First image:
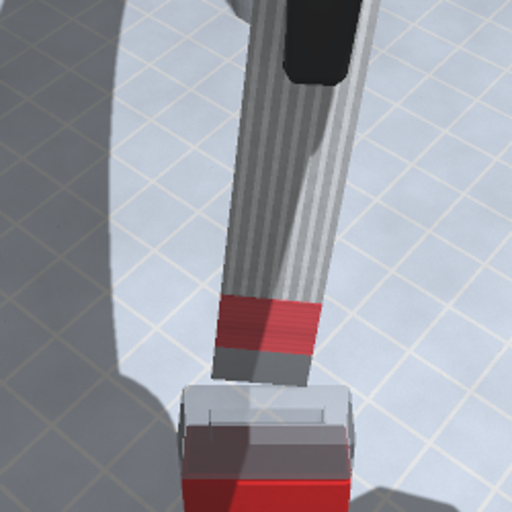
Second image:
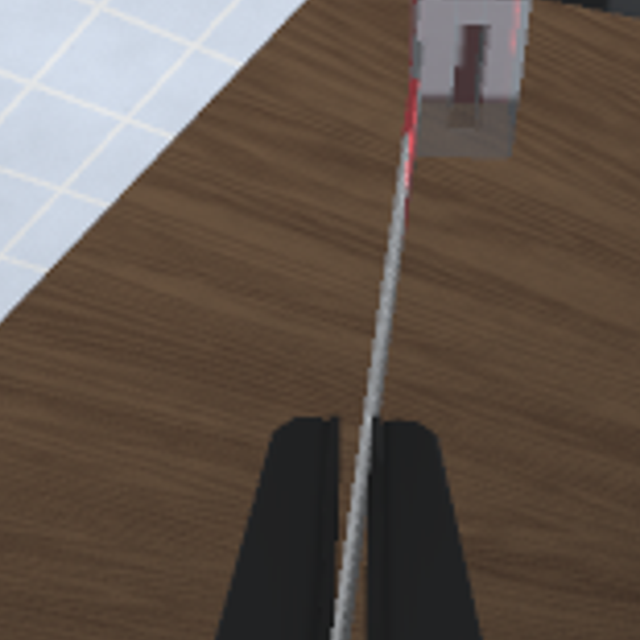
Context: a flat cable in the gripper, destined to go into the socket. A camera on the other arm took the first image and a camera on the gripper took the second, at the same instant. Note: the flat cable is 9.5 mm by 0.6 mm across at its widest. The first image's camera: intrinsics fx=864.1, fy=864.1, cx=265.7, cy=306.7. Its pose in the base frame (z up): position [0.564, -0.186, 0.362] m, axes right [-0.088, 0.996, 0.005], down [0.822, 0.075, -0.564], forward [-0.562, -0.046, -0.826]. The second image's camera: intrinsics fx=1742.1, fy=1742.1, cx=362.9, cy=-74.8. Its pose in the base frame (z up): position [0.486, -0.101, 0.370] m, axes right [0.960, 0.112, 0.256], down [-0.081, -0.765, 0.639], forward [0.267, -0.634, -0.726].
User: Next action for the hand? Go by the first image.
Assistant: Tilt the flat cable's back end 7.0° left and 5.3° towards the camera, pivoting on its tip. Shift the flat cable 1 mm right and 4 mm towards the camera. Then slide it straight in.
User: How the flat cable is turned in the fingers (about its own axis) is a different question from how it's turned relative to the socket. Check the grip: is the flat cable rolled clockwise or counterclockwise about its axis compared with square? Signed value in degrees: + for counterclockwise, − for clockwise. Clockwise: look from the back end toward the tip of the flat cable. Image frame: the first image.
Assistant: -0.3
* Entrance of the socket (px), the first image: (266, 413)
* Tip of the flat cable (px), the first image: (259, 381)
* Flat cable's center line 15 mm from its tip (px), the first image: (278, 251)
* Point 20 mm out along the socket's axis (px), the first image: (266, 243)
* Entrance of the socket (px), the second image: (467, 81)
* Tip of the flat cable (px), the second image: (416, 93)
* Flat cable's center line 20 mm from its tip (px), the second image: (388, 294)
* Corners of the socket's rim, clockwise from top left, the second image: (458, 27), (486, 28), (475, 132), (449, 131)
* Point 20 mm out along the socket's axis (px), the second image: (473, 307)
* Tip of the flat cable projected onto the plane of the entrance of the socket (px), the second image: (416, 86)
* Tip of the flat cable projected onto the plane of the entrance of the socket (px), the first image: (259, 387)
